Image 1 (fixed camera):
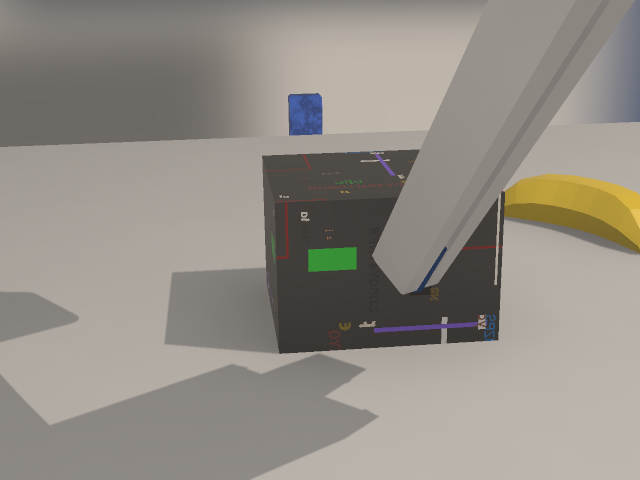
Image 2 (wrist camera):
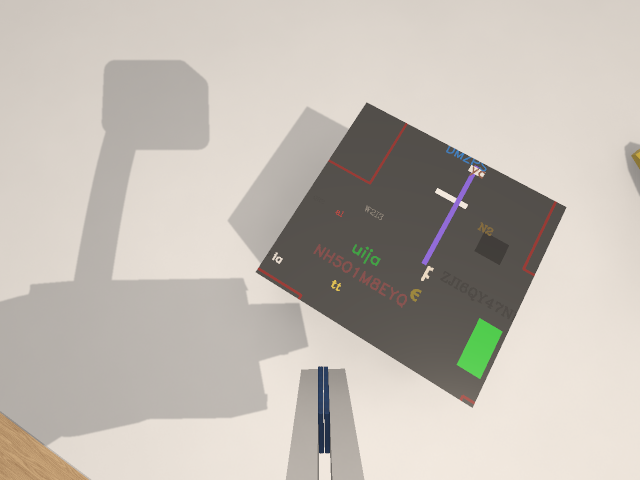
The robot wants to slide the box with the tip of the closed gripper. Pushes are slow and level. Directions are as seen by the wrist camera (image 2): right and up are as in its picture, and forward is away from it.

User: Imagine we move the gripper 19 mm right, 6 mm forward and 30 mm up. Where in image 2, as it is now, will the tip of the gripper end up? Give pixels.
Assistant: [372, 300]

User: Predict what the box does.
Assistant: It slides along with almost no turn.
